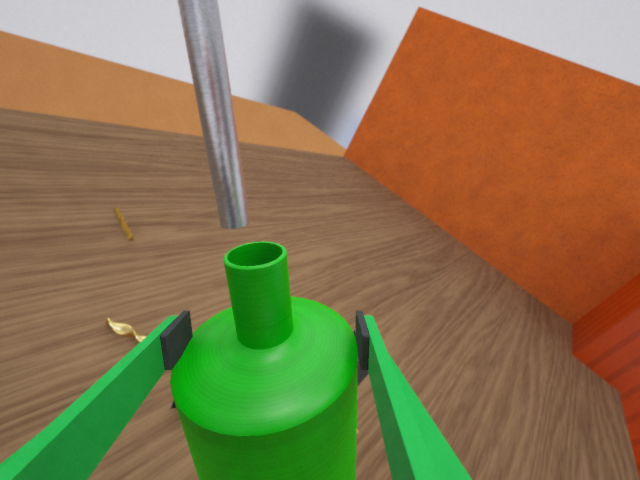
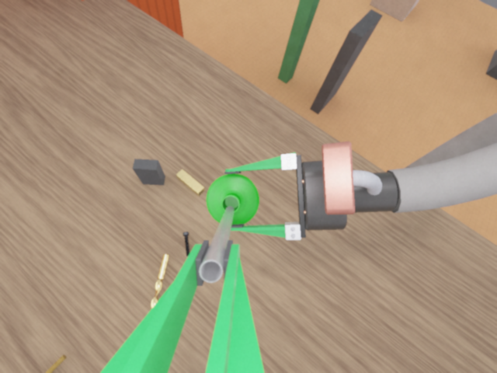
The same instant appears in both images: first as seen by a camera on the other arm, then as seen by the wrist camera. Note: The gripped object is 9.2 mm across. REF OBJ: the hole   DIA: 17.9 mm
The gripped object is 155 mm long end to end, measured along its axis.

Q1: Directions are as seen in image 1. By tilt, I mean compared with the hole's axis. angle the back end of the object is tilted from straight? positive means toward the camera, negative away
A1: +2°
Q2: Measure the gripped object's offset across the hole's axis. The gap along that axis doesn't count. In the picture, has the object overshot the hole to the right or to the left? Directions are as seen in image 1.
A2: It has overshot to the left.
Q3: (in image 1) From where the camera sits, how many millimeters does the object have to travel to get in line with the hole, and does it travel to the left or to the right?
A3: 4.8 mm, to the right
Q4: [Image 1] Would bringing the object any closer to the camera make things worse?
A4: No
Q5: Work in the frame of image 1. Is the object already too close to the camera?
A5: No
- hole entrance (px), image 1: [255, 253]
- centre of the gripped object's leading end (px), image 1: [235, 223]
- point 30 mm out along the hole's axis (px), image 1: [242, 159]
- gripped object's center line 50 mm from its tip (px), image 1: [203, 33]
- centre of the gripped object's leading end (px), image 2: [230, 210]
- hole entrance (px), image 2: [230, 204]
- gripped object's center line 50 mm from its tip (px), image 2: [227, 219]
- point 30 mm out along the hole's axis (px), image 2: [228, 208]
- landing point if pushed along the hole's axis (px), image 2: [230, 208]
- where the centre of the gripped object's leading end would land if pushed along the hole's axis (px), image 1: [240, 253]
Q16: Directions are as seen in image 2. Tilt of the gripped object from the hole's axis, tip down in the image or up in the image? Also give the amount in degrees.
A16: 0 degrees
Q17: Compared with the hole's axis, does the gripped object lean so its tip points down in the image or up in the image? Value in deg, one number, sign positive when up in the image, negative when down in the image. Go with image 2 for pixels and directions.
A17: 0
